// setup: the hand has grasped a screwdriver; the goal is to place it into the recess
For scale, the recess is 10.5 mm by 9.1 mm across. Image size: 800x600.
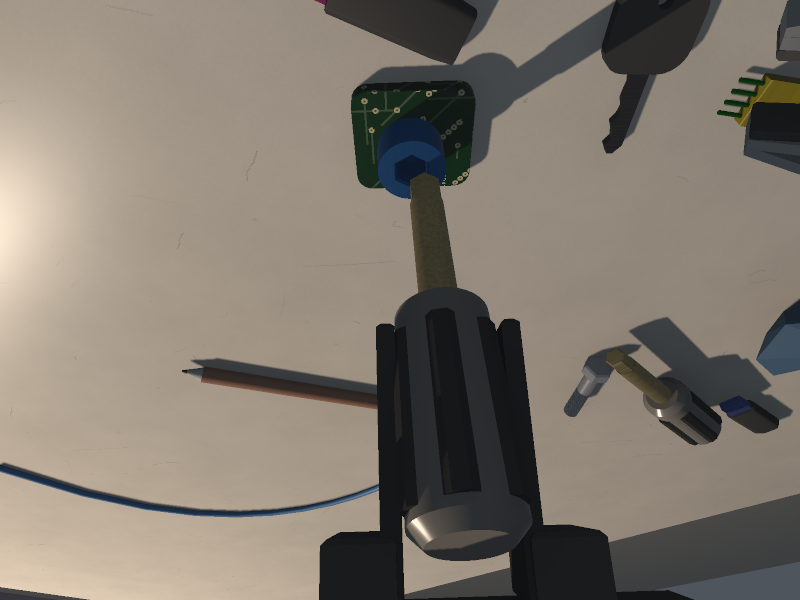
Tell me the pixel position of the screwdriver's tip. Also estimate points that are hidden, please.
[424, 184]

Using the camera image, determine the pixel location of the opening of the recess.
[412, 171]

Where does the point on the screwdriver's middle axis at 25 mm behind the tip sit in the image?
[431, 239]

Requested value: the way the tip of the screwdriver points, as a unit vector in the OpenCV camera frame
[-0.04, -0.74, 0.67]

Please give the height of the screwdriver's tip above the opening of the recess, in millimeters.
2.4

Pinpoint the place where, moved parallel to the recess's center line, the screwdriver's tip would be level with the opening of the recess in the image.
[423, 179]

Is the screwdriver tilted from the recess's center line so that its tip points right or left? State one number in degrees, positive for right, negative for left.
-1

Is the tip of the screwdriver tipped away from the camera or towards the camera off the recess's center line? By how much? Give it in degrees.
1 degree away

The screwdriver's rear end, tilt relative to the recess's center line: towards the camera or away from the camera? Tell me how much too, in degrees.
1 degree towards

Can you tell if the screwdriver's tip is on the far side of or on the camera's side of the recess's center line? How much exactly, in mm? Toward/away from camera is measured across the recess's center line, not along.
3.5 mm to the far side

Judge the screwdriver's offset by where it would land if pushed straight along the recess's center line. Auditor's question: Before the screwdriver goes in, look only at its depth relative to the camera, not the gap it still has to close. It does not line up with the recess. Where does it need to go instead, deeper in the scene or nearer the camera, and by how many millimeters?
Nearer the camera, 3.5 mm
